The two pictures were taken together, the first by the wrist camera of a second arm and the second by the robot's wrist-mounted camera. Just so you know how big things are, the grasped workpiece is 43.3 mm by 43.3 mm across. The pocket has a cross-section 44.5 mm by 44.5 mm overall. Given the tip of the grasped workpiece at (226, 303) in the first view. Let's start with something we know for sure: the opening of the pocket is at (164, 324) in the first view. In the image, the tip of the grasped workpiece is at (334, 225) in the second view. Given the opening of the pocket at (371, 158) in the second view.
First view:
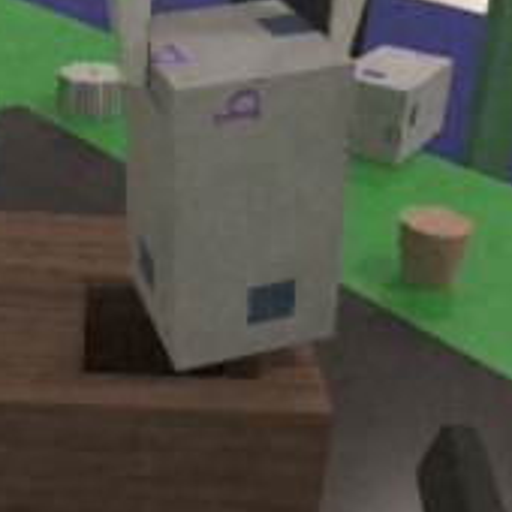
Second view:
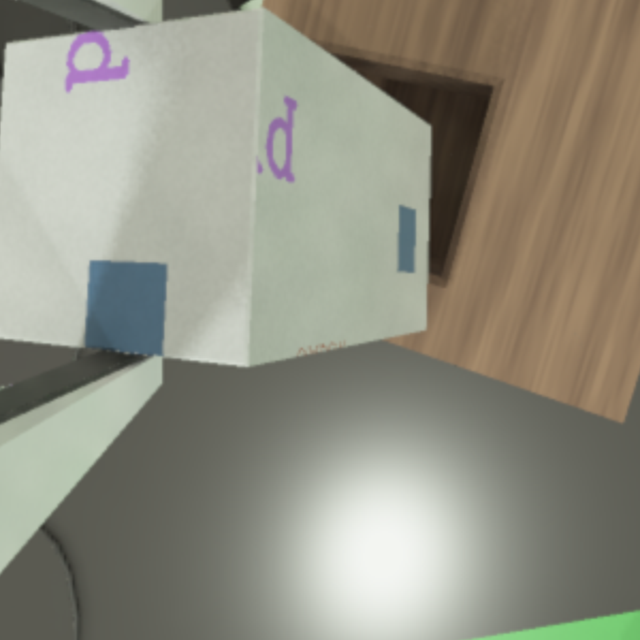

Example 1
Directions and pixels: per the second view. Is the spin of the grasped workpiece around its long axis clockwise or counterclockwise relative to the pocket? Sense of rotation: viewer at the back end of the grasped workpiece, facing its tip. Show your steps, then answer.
Across its tip, its midline runs from (331, 320) to (337, 133)
Matched to the pocket, that would run from (308, 315) to (360, 135)
So it's rolled about 15° counterclockwise
Answer: counterclockwise

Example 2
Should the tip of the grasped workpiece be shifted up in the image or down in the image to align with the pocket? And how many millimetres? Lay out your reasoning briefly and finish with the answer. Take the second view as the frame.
Tip at (334, 225), pocket at (371, 158)
Gap along the axis ≈ 8.9 mm
Pushed straight in, it lands at (345, 223)
Its miss has a component of 65.3 px down in the image
Scale that way ≈ 4.25 px/mm
Offset = 65.3 / 4.25 = 15.4 mm
Answer: up, 15.4 mm

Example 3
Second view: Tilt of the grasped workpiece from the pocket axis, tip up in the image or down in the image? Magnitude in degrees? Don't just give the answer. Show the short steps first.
Tip at (334, 225)
50 mm back along its center line: (221, 205)
If it were straight, that would be at (246, 241)
The difference has a component of 35.2 px up in the image
At about 6.04 px/mm, that's 35.2 / 6.04 = 5.8 mm
Its back end leans asin(5.8 / 50) = 7° that way, so its tip points down in the image
Answer: down, 7°

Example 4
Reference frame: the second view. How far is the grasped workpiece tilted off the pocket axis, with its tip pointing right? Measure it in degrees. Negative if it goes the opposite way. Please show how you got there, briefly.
Tip at (334, 225)
50 mm back along its center line: (221, 205)
If it were straight, that would be at (246, 241)
The difference has a component of 26.0 px left
At about 5.51 px/mm, that's 26.0 / 5.51 = 4.7 mm
Its back end leans asin(4.7 / 50) = 5° that way, so its tip points right
Answer: 5
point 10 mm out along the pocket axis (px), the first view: (166, 292)
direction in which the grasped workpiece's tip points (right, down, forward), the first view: [0.03, 0.89, 0.45]
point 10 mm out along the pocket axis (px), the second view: (360, 157)
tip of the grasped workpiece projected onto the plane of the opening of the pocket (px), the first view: (223, 330)

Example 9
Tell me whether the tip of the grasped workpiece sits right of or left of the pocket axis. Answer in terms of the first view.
right

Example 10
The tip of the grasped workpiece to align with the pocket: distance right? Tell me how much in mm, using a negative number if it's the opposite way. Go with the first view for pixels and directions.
-16.6
